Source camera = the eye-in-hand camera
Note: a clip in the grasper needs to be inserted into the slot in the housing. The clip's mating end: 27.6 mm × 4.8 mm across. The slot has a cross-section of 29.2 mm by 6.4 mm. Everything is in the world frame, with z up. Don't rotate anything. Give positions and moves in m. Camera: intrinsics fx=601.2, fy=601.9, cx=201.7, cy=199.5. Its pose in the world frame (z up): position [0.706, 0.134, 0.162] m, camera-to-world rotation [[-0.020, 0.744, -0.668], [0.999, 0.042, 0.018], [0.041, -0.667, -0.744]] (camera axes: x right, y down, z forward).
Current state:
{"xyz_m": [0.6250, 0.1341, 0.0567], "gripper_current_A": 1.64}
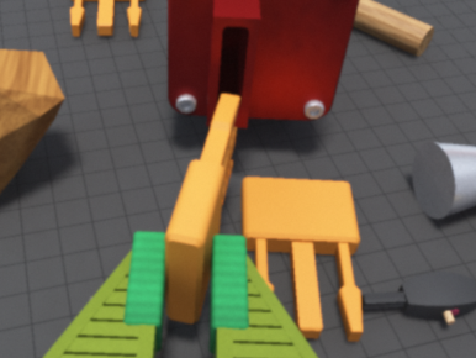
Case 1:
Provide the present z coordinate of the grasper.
0.0567
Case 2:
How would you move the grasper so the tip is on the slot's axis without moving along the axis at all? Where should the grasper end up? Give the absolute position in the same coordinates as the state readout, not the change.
[0.6250, 0.1344, 0.0691]
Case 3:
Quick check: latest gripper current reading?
1.64 A
